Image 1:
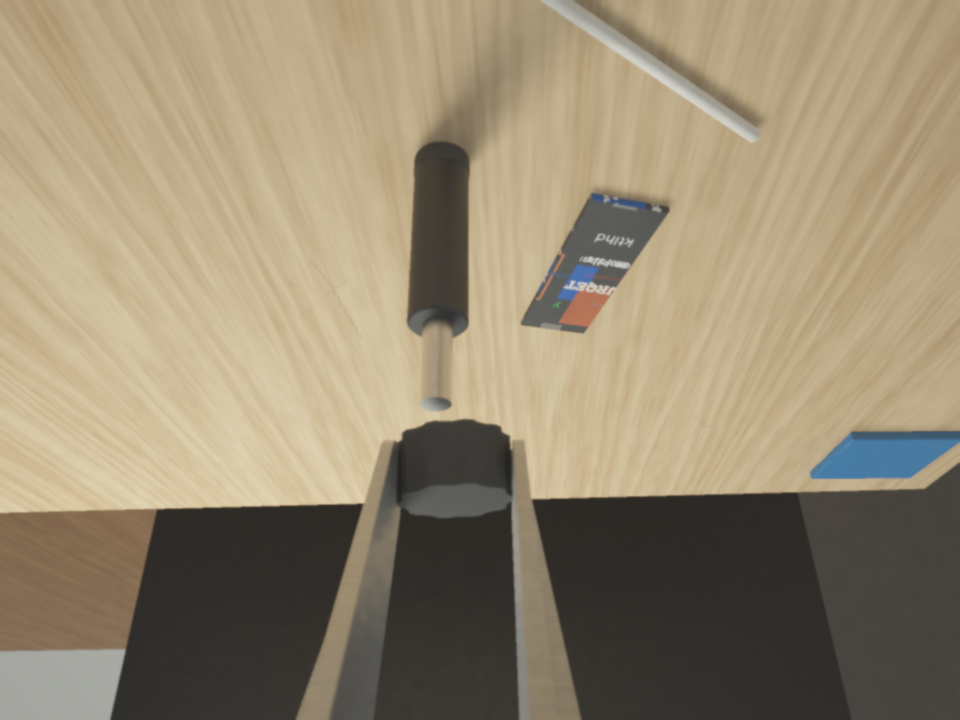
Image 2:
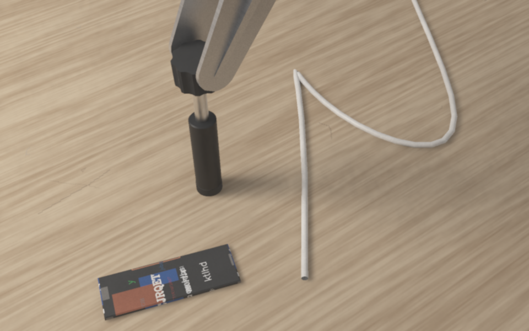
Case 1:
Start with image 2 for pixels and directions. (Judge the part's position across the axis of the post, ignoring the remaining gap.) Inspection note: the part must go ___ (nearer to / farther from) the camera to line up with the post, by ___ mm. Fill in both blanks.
Farther from, 4 mm

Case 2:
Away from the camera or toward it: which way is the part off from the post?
toward

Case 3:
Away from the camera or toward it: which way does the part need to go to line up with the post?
away

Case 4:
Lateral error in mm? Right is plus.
1 mm

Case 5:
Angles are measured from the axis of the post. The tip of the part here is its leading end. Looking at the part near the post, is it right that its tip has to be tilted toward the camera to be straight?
Yes

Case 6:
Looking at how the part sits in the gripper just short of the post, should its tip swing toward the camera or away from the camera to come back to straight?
Its tip should swing 3° toward the camera.

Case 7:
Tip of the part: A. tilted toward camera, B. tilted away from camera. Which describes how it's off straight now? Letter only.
B

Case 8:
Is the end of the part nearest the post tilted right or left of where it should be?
right

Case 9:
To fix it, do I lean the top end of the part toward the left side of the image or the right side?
Right side

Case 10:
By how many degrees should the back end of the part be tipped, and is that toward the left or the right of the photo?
2°, toward the right.
